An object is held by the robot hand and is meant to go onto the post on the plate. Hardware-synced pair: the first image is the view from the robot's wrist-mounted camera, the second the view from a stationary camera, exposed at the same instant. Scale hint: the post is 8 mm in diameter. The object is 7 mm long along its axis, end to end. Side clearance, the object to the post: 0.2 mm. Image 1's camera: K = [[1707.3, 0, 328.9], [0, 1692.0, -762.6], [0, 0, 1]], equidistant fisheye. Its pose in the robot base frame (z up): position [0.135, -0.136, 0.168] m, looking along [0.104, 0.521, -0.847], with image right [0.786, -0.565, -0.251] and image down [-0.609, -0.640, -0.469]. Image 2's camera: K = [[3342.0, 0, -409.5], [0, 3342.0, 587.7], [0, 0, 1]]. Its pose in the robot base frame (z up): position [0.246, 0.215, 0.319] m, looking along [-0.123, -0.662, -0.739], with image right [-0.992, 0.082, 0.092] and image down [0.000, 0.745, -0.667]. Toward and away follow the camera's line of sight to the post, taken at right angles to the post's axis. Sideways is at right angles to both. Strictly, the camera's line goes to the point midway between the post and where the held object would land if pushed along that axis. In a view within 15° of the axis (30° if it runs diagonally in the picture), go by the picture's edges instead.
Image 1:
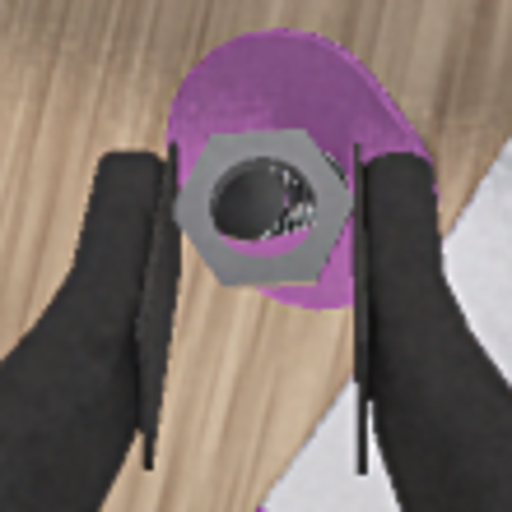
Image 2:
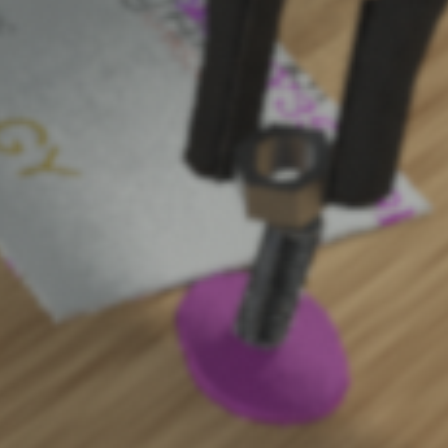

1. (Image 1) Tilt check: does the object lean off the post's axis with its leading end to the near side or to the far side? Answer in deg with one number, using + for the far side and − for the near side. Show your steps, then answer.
Leading end at (265, 215)
10 mm back along its center line: (261, 203)
If it were straight, that would be at (229, 223)
The difference has a component of 34.4 px to the near side
At about 12.31 px/mm, that's 34.4 / 12.31 = 2.8 mm
Its back end leans asin(2.8 / 10) = 16° that way, so its leading end points to the far side
So: 16

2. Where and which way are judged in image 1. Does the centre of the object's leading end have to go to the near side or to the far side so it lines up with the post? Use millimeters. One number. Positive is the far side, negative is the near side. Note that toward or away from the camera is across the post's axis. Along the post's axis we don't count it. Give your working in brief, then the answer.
Image 1: leading end at (265, 215), post at (242, 199)
Image 2: leading end at (287, 193), post at (298, 216)
Let g be the gap along the axis, d the offset away from image 1's camera, and s the offset downward in image 1
s ≈ 1.8 mm
In image 1 it looks -1.6 mm out along the axis: 0.3 g + 0.95 d - 0.02 s = -1.6
In image 2 it looks 2.6 mm out along the axis: 0.78 g + 0.02 d + 0.63 s = 2.6
Solving: g = 1.9 mm, d = -2.3 mm
So: 2.3

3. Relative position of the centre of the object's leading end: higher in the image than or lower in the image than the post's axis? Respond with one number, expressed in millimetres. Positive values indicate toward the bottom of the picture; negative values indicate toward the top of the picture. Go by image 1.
1.8
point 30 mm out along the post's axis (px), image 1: (111, 220)
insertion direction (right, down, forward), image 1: [0.25, 0.47, 0.85]
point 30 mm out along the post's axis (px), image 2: (355, 44)
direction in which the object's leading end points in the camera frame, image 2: [0.21, 0.64, 0.74]
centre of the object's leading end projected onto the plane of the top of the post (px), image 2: (283, 204)
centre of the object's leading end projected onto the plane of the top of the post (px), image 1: (272, 213)

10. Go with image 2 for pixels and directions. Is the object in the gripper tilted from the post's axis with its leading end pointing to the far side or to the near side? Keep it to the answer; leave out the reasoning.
far side
